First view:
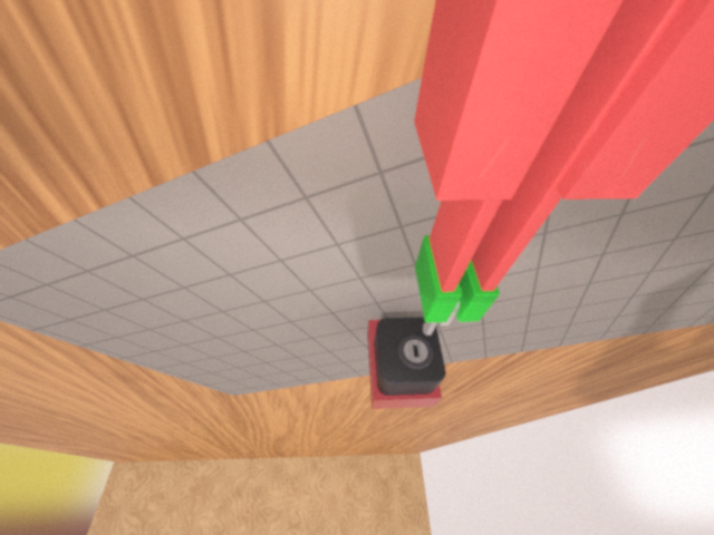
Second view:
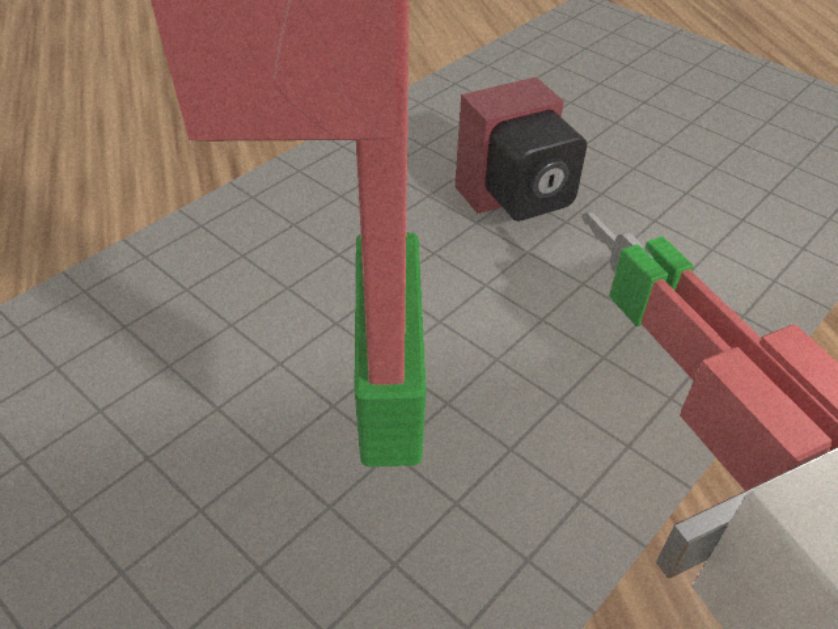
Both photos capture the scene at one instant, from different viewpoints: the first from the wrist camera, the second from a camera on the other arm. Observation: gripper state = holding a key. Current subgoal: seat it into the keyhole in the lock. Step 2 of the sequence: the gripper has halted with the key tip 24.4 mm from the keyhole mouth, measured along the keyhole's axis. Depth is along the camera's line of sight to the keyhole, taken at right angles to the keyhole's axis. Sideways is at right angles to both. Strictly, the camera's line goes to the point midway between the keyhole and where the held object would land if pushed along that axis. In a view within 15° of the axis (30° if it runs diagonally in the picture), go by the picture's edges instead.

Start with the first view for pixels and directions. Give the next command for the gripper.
It's lined up and straight, so guide it straight in.
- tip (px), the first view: (425, 331)
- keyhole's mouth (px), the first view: (415, 350)
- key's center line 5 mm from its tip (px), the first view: (428, 326)
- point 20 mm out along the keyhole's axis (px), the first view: (423, 334)
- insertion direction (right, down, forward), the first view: [-0.02, 0.59, 0.81]
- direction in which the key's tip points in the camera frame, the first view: [-0.02, 0.59, 0.81]
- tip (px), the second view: (584, 214)
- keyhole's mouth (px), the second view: (551, 180)
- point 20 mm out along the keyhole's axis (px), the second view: (578, 208)
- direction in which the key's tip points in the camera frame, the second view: [-0.43, -0.65, 0.62]
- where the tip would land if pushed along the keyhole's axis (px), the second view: (550, 180)
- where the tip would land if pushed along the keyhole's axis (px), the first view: (416, 351)
